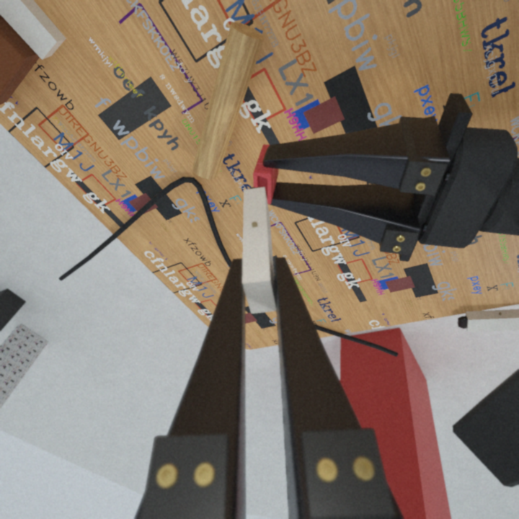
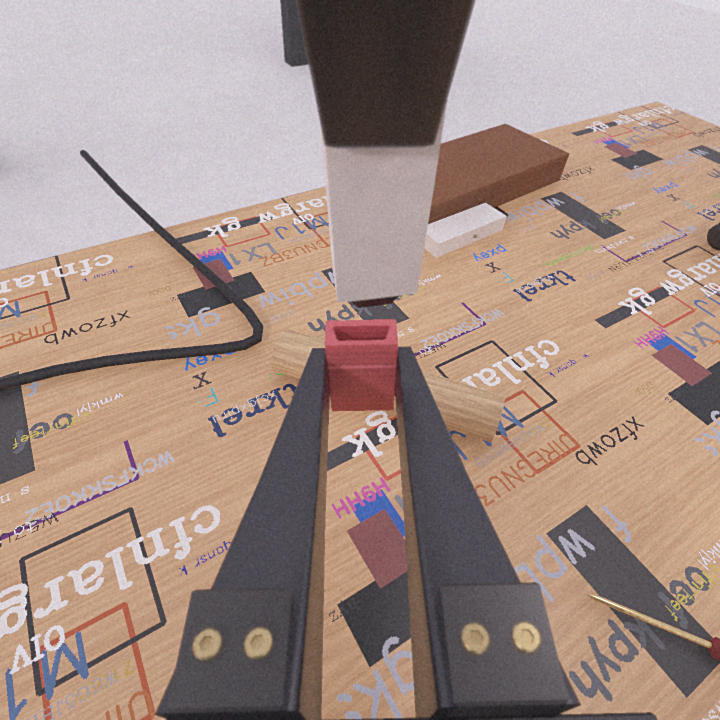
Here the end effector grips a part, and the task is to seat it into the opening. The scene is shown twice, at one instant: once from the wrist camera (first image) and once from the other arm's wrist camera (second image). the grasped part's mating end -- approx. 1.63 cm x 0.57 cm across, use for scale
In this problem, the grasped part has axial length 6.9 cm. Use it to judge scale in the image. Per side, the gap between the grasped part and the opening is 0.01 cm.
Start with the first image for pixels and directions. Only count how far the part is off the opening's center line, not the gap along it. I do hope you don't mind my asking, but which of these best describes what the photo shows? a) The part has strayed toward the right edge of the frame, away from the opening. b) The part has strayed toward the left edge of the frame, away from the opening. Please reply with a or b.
b
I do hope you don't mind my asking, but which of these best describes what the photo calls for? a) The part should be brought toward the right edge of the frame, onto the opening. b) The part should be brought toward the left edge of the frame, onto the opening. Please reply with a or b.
a
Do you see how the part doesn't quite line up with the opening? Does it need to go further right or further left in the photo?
It needs to go further right.
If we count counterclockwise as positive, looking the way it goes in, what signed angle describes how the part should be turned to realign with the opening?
-7°
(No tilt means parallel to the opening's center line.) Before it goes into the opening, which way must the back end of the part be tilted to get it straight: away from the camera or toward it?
The back end must be tilted 3° away from the camera.
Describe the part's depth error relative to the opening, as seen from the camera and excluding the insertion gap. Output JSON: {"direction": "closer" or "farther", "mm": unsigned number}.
{"direction": "closer", "mm": 3.2}
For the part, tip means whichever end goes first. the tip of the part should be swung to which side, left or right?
right
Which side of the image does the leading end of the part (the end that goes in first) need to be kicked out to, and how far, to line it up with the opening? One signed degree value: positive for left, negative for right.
-11°
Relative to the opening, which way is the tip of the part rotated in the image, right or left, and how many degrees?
Left, 11 degrees
